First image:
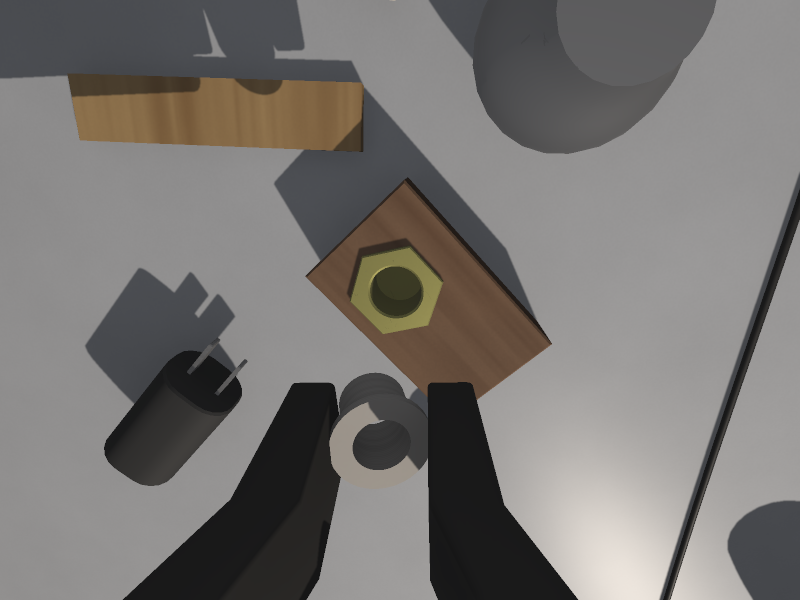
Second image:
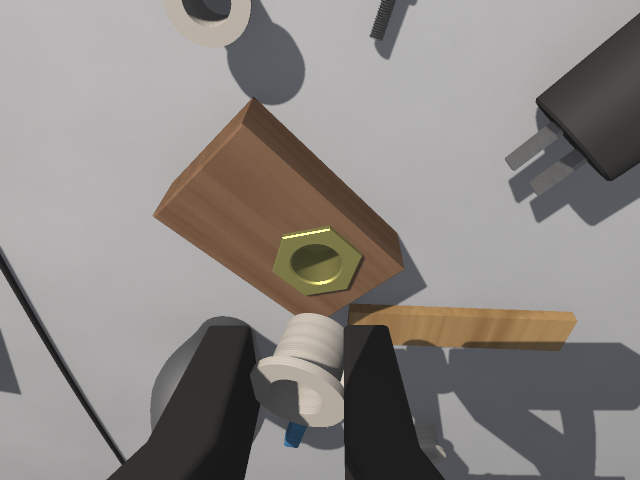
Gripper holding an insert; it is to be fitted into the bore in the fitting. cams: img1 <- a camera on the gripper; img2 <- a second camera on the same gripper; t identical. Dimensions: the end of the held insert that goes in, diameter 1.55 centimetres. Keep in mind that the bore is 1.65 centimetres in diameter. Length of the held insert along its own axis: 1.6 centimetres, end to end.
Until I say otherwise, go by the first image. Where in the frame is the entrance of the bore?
[395, 292]

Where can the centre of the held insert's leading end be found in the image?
[372, 402]

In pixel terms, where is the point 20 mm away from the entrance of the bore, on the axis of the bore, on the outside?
[389, 314]

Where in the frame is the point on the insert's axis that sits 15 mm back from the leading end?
[381, 442]

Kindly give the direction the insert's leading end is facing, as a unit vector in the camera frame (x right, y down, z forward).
[-0.19, -0.30, 0.94]

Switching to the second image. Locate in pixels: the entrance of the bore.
[316, 265]

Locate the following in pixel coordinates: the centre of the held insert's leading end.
[318, 336]

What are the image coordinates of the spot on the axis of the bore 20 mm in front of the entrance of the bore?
[313, 310]

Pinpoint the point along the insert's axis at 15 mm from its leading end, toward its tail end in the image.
[297, 393]

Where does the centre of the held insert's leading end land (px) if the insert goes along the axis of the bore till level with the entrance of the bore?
[322, 230]

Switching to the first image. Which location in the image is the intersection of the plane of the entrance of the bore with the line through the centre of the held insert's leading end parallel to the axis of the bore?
[389, 333]

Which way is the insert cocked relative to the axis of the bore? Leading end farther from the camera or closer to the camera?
Farther

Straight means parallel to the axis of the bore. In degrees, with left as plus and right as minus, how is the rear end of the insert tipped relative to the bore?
-14°

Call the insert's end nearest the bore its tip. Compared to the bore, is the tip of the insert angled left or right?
Left.

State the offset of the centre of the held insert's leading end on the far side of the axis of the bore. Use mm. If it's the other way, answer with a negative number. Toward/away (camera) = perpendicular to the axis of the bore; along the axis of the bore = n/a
14

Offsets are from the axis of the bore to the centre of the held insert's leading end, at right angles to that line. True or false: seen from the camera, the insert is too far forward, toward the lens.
False

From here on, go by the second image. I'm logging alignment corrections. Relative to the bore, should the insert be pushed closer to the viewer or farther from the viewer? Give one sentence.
It should be pushed farther from the viewer.

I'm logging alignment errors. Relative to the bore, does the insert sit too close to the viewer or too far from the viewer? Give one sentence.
It sits too close to the viewer.
